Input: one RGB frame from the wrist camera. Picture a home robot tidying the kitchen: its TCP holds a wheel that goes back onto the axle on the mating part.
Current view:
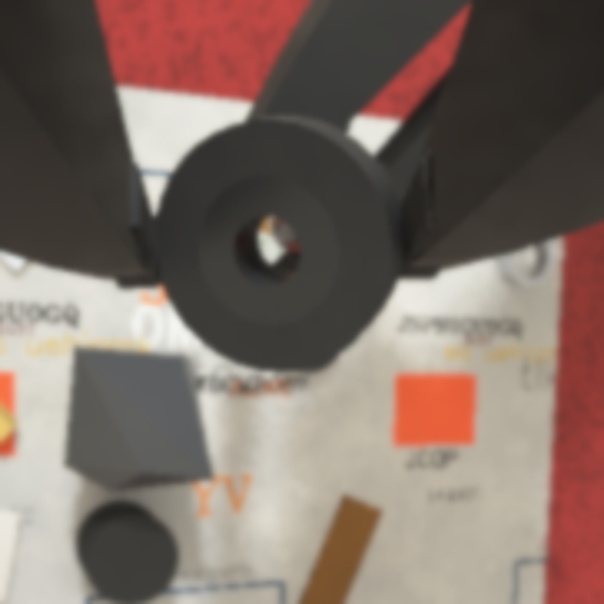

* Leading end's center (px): (290, 239)
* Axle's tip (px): (295, 229)
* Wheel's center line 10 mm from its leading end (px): (268, 251)
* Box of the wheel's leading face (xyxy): [183, 116, 406, 351]
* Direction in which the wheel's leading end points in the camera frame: [0.35, -0.35, 0.87]
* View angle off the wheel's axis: 20 deg
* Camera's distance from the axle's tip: 13.6 cm
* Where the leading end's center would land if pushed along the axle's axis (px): (287, 234)
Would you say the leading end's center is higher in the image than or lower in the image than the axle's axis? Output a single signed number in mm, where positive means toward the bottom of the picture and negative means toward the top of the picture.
0.7
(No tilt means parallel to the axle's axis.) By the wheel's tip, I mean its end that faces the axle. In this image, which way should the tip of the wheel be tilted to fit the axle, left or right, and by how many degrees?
Left, 21 degrees
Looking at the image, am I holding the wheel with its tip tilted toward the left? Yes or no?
No
